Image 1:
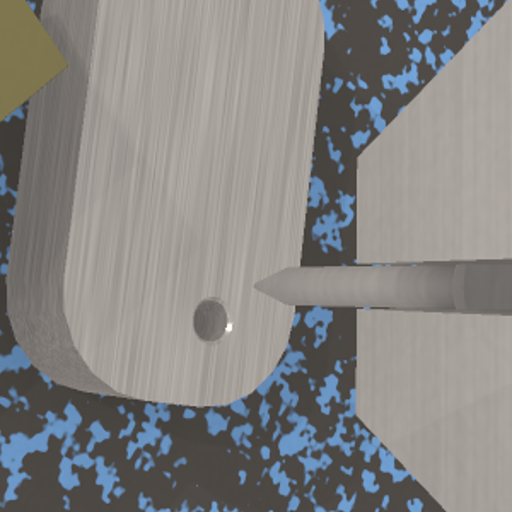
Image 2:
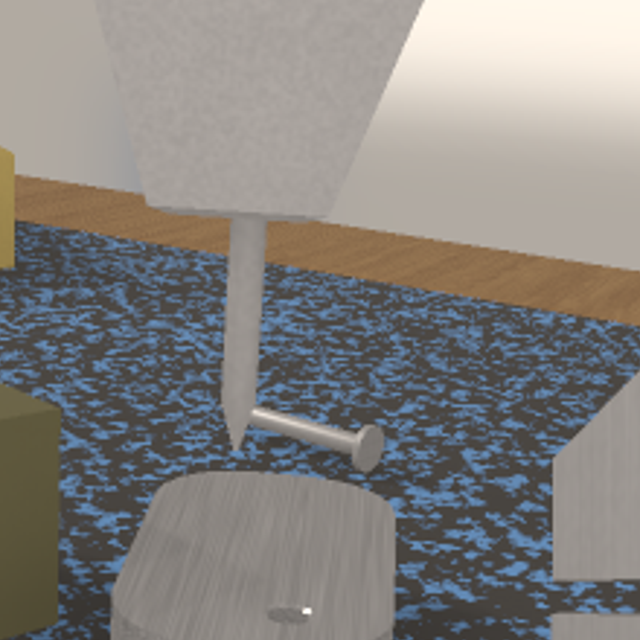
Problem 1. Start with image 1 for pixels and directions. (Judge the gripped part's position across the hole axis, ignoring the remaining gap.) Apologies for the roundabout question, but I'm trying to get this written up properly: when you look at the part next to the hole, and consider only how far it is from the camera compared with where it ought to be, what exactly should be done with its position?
Move it farther from the camera
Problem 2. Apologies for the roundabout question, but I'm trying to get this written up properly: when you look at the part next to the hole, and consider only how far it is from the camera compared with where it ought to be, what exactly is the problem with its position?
It's too close to the camera
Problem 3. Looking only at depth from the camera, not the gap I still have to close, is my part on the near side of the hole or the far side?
It's on the near side.
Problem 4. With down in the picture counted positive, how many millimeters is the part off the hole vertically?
-3.1 mm
